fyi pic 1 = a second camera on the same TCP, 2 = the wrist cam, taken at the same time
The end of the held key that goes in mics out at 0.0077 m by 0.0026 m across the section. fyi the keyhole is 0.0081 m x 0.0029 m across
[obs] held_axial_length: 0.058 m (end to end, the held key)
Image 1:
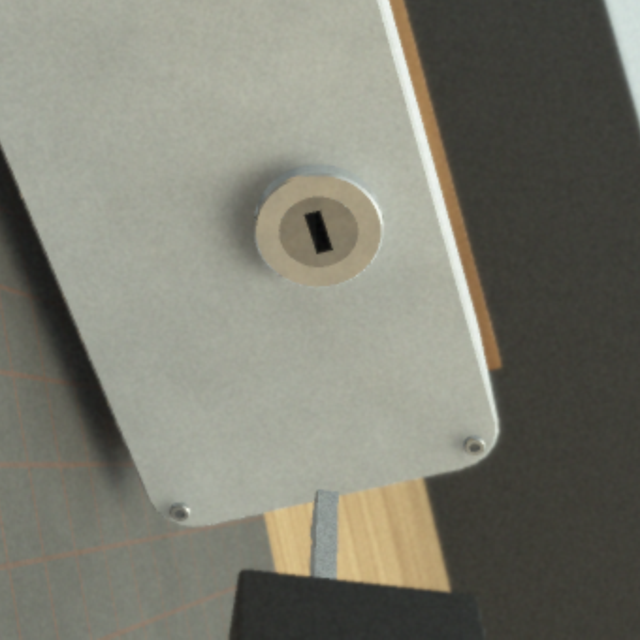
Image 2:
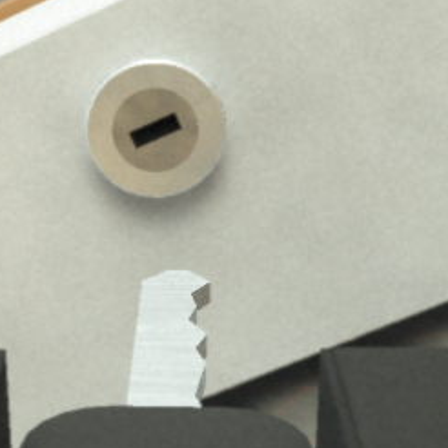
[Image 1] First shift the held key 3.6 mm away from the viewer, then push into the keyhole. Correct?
No. That move goes the wrong way. Turn the held key 24° anticlockwise, as seen from its tail end. Shift the held key 3.6 mm toward the viewer. Then slide it straight in.
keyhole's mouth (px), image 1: (318, 232)
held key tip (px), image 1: (324, 500)
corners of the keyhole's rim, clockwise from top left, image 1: (303, 214), (320, 210), (333, 249), (316, 254)
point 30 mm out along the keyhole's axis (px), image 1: (319, 322)
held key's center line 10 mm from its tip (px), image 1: (322, 550)
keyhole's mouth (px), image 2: (155, 130)
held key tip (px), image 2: (178, 281)
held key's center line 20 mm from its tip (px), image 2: (172, 361)
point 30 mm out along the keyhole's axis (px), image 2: (152, 187)
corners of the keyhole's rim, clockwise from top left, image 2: (128, 132), (174, 111), (182, 128), (136, 149)
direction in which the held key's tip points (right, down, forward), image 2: [0.06, -0.46, 0.89]
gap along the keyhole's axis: 68.2 mm
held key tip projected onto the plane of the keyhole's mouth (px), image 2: (177, 125)
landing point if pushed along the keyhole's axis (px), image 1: (320, 250)
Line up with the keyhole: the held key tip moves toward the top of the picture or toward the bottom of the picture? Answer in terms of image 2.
down
